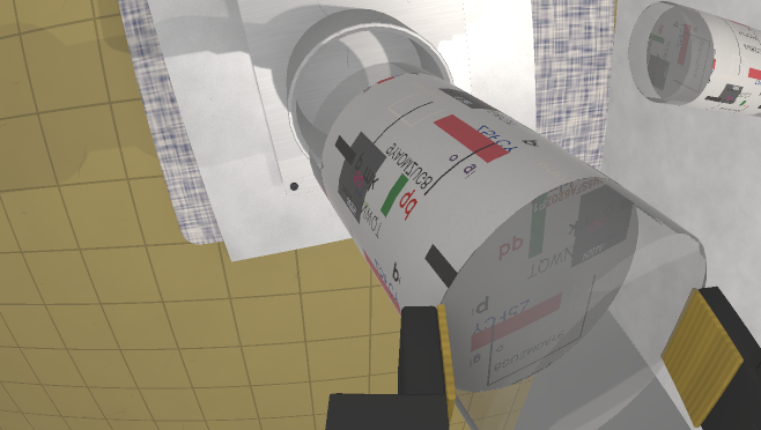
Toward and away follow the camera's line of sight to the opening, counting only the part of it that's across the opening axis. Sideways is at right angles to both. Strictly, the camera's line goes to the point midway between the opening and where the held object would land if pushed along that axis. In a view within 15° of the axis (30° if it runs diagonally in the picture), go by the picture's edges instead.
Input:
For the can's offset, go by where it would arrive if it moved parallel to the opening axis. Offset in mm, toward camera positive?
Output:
-5.0 mm
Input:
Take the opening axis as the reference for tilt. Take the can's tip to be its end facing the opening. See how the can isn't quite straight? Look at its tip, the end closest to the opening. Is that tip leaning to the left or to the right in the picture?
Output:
Left
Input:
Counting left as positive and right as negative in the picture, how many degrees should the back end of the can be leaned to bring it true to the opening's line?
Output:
10°
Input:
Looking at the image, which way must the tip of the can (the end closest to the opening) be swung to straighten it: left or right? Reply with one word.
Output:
right
